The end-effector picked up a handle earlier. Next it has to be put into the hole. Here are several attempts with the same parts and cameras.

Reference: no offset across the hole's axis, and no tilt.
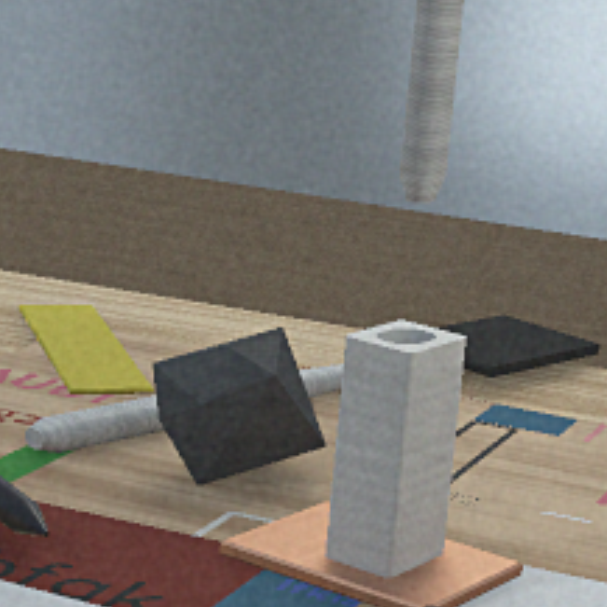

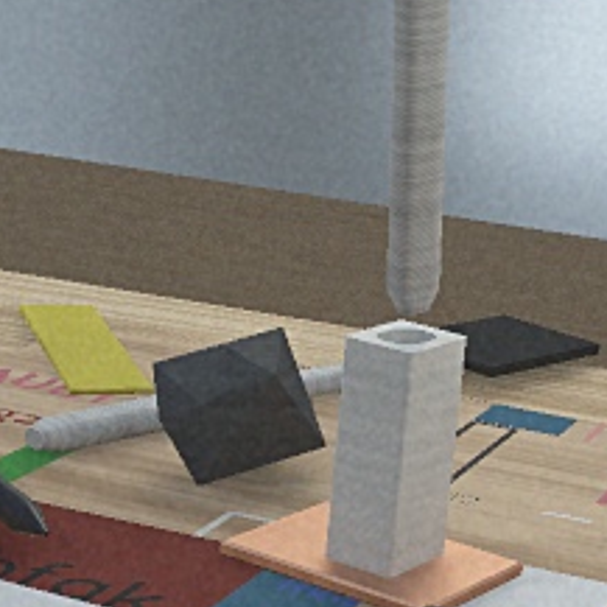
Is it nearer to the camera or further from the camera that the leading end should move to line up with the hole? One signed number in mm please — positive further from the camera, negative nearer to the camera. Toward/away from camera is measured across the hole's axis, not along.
2
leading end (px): [412, 309]
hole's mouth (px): [406, 336]
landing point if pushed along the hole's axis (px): [409, 338]

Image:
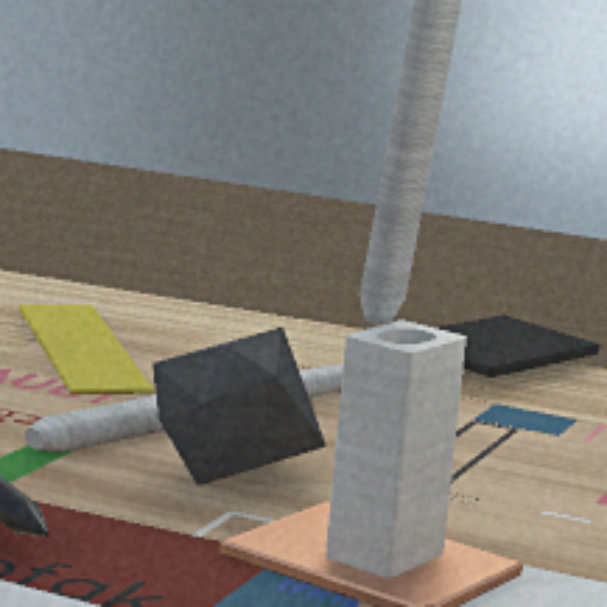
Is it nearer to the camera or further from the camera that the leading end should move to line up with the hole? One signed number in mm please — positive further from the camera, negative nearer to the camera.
-8
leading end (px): [378, 319]
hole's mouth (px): [406, 336]
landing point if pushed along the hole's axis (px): [378, 321]

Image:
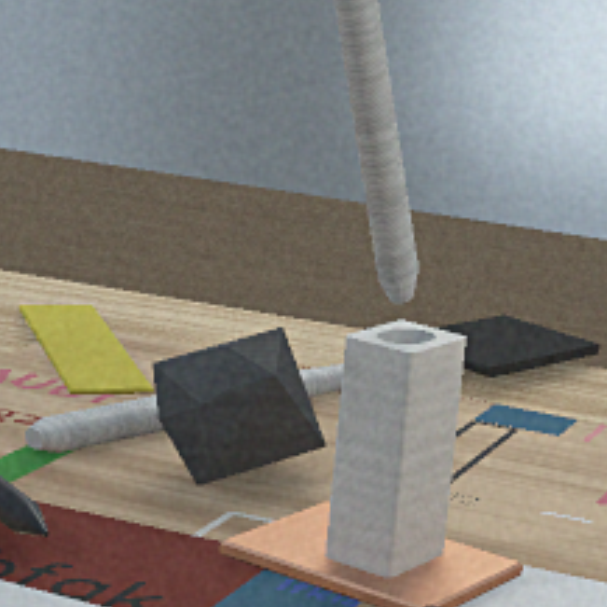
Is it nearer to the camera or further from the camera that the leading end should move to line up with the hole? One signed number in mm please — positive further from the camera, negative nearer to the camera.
-4
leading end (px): [402, 296]
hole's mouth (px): [406, 336]
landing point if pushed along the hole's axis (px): [398, 329]

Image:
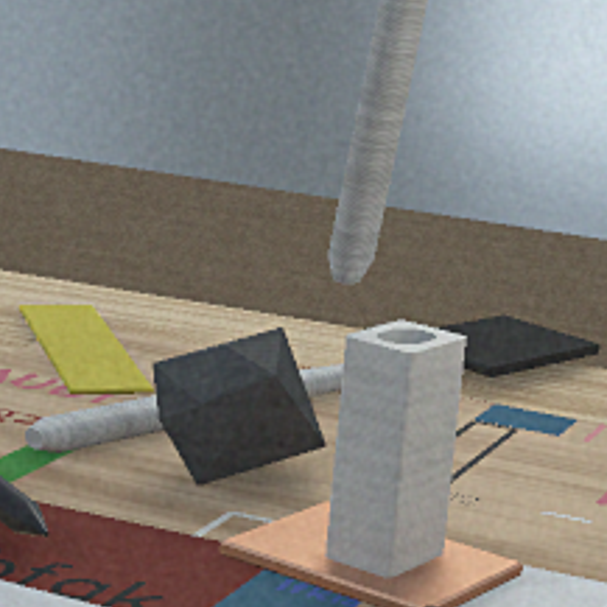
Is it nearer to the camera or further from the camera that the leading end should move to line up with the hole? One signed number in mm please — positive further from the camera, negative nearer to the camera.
-8
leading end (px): [346, 279]
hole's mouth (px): [406, 336]
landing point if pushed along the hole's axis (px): [342, 319]

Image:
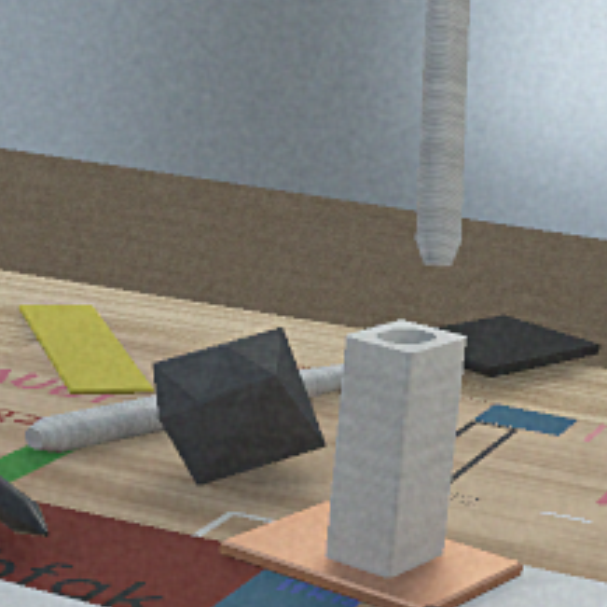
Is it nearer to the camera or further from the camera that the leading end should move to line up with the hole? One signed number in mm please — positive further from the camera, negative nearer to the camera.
-6
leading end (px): [437, 265]
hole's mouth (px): [406, 336]
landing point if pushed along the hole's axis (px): [430, 329]
